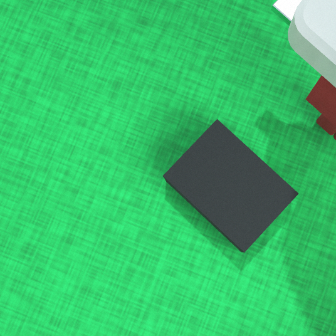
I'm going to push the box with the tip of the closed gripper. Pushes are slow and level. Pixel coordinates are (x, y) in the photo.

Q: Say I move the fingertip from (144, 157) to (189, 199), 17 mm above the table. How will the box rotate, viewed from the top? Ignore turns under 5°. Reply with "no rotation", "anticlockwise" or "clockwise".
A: anticlockwise
